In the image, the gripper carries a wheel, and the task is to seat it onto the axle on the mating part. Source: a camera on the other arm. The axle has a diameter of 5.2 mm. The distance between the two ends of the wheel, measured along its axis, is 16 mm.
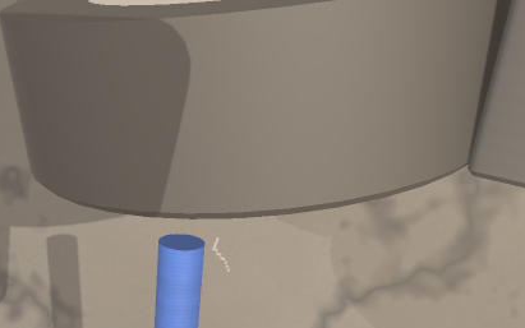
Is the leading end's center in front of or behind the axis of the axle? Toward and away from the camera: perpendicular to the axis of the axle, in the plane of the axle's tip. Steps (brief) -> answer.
Leading end at [256, 141], axle at [181, 242]
Gap along the axis ≈ 10.6 mm
Pushed straight on, it lands at [246, 233]
Its miss has a component of 13.5 px away from the viewer
Scale that way ≈ 3.04 px/mm
Offset = 13.5 / 3.04 = 4.4 mm
Answer: Behind

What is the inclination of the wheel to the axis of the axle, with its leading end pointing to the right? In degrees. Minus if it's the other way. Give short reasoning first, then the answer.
Leading end at [256, 141]
10 mm back along its center line: [251, 42]
If it were straight, that would be at [266, 42]
The difference has a component of 15.7 px to the left
At about 9.75 px/mm, that's 15.7 / 9.75 = 1.6 mm
Its tail end leans asin(1.6 / 10) = 9° that way, so its leading end points to the right
Answer: 9

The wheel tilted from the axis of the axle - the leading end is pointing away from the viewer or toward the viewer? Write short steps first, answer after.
If it were straight, the wheel would be seen about 77° from end-on
It's seen about 75° from end-on
Its tail end leans 77 - 75 = 2° toward the viewer, so its leading end points away from the viewer
Answer: Away

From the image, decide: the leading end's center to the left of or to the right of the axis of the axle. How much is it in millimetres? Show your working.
Leading end at [256, 141], axle at [181, 242]
Gap along the axis ≈ 10.6 mm
Pushed straight on, it lands at [246, 233]
Its miss has a component of 63.4 px to the right
Scale that way ≈ 8.77 px/mm
Offset = 63.4 / 8.77 = 7.2 mm
Answer: 7.2 mm right
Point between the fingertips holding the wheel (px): [252, 116]
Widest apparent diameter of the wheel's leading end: 466 px
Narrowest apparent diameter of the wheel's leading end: 127 px
